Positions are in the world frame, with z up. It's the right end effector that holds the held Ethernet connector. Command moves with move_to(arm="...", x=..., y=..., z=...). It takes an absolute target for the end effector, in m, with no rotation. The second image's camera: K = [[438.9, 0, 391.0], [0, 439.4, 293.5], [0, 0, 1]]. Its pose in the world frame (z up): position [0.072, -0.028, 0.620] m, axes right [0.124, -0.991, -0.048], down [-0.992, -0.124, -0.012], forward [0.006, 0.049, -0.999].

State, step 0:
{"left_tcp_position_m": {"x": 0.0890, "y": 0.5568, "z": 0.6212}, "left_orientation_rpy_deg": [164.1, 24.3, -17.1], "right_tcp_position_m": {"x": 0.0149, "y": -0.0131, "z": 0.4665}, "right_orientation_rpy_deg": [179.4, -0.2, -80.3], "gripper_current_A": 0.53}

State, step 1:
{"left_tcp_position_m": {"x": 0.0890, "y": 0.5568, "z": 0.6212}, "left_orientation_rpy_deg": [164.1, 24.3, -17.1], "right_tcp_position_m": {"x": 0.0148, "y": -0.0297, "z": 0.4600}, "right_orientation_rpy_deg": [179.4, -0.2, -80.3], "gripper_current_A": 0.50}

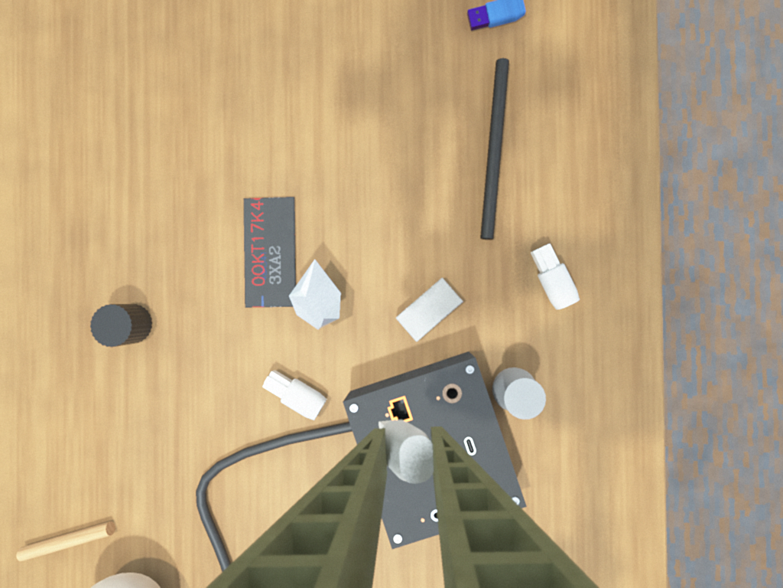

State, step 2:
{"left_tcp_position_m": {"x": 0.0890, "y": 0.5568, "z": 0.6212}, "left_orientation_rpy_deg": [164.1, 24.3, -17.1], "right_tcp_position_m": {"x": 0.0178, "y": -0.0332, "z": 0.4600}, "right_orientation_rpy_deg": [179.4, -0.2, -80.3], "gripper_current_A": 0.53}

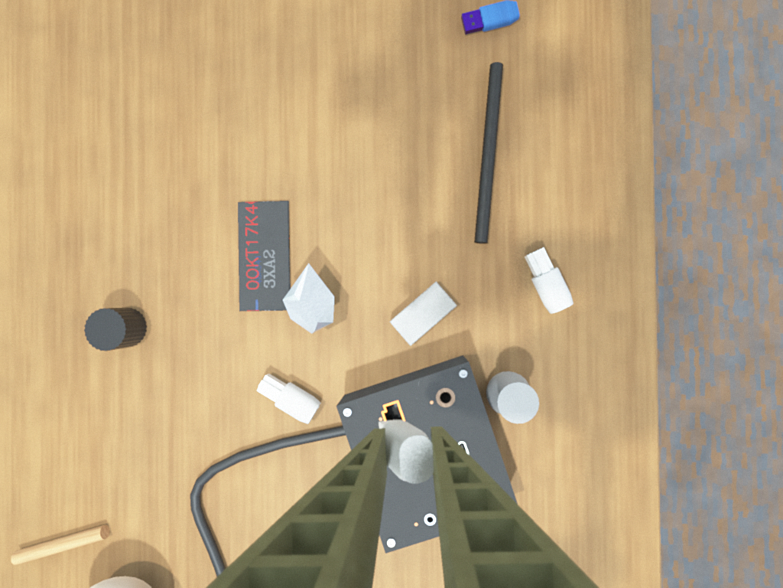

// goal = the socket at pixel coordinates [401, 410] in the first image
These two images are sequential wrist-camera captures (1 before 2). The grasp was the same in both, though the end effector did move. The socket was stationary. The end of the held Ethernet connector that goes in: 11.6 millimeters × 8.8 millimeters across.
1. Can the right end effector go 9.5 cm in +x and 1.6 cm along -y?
move_to(arm="right", x=0.1128, y=-0.0492, z=0.4600)
